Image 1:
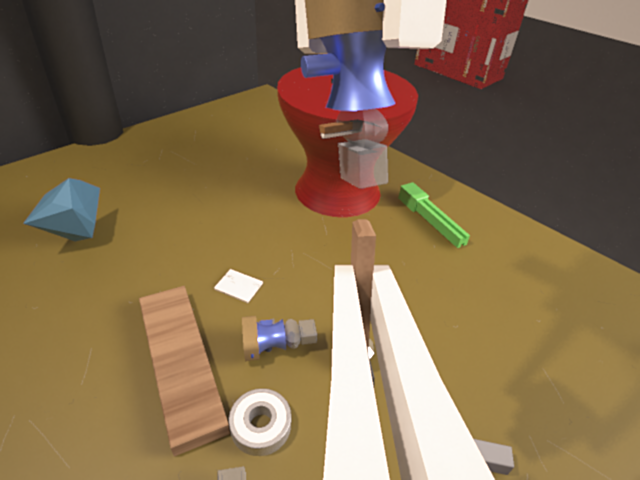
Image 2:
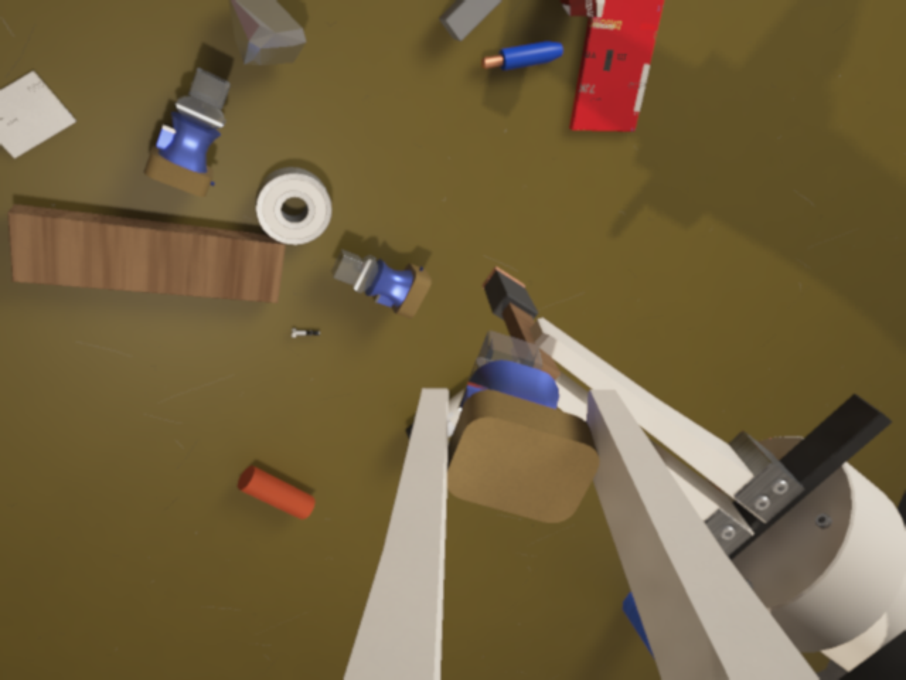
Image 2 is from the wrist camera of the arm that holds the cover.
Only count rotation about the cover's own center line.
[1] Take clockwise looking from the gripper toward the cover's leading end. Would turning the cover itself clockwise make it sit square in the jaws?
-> No
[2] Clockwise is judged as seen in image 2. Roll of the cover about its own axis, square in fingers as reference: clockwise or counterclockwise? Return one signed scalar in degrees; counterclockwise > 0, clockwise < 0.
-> -18
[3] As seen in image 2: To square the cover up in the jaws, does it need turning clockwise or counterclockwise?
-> Counterclockwise
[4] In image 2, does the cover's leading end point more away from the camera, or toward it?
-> Away
